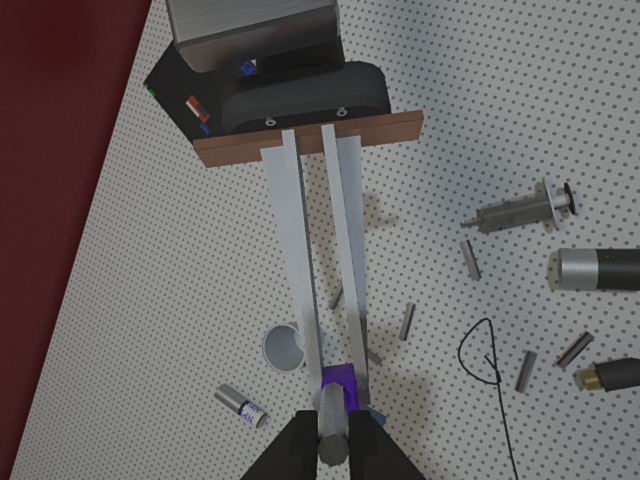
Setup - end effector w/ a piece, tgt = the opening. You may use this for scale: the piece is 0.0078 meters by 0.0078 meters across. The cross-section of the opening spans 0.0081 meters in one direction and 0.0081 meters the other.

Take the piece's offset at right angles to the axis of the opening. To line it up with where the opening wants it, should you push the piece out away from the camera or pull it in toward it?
Push out

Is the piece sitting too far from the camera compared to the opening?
No

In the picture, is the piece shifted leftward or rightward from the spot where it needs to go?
It's shifted leftward.

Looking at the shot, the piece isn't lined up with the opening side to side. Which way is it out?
Left

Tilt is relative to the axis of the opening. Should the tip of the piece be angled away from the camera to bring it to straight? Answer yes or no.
yes

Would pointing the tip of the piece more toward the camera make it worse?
Yes

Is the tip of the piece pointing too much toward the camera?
Yes
